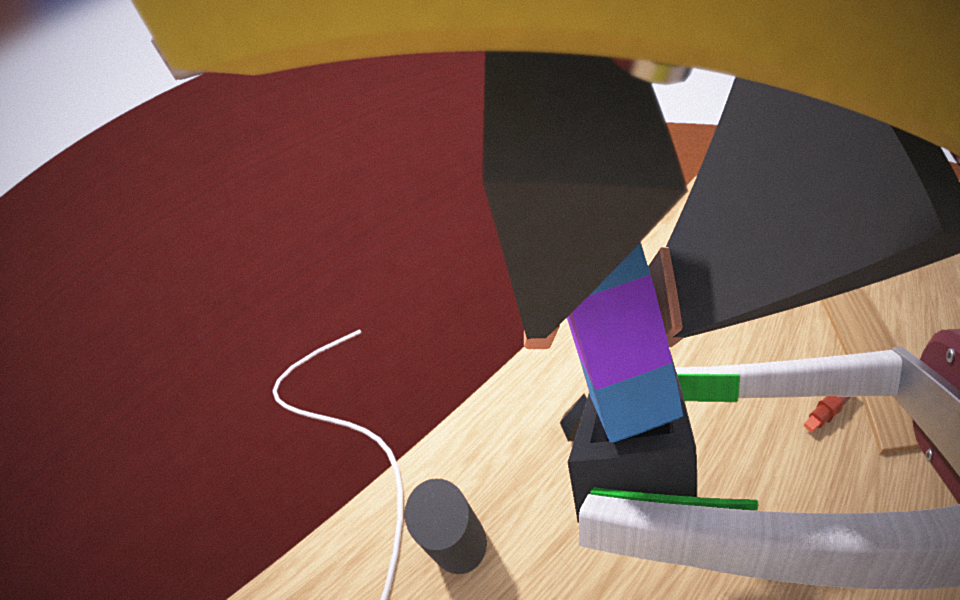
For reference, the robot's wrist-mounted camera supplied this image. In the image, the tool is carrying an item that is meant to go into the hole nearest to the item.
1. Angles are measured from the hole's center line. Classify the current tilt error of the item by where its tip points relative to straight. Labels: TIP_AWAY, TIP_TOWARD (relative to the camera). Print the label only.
TIP_AWAY

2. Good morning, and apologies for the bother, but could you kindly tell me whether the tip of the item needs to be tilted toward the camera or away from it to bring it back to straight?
Toward

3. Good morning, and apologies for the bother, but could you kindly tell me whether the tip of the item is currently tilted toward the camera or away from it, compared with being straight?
Away

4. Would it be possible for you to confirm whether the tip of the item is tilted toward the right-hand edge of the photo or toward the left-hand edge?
It is tilted toward the right-hand edge.

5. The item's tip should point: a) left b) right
a

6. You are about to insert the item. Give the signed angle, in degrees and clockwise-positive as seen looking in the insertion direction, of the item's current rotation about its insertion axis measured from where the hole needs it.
-14.9°

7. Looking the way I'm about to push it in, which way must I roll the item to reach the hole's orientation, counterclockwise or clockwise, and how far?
Clockwise, 14.9°.

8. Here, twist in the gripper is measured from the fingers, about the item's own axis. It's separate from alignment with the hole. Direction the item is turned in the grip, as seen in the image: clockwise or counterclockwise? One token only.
clockwise

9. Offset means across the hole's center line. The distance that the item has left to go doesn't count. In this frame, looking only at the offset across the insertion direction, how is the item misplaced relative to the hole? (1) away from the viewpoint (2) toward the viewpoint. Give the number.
2
